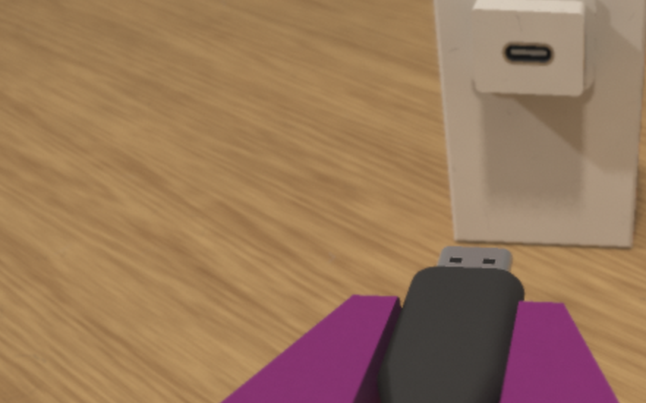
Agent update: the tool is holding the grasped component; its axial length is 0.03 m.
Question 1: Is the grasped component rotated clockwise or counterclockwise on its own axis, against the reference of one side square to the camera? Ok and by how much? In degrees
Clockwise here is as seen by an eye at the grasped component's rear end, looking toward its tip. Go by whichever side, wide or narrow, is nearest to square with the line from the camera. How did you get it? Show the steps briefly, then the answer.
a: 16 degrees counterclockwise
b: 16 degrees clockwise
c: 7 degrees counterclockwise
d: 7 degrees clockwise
Across its tip, its midline runs from [441, 254] to [512, 257]
Square to the camera, that would run from [441, 245] to [511, 265]
So it's rolled about 16° counterclockwise
So: a
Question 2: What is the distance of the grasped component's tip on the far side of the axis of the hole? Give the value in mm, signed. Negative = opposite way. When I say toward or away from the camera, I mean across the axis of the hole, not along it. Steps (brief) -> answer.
Tip at [477, 255], hole at [528, 53]
Gap along the axis ≈ 78.8 mm
Pushed straight in, it lands at [530, 42]
Its miss has a component of 11.8 px to the near side
Scale that way ≈ 5.54 px/mm
Offset = 11.8 / 5.54 = 2.1 mm
So: -2.1
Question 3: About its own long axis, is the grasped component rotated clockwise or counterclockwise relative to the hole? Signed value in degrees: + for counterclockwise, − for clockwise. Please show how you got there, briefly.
Across its tip, its midline runs from [441, 254] to [512, 257]
Matched to the hole, that would run from [441, 254] to [512, 257]
So it's rolled about 0°
So: 0
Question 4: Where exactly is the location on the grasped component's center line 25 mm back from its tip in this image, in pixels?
[441, 392]
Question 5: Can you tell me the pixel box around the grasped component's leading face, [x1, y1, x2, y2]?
[440, 245, 513, 266]
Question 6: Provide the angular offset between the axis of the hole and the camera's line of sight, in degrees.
18 degrees
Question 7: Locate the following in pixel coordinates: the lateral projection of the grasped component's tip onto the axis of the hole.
[474, 271]
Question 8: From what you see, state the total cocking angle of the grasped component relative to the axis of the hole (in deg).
0 degrees
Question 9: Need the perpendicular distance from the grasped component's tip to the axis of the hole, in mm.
2.1 mm
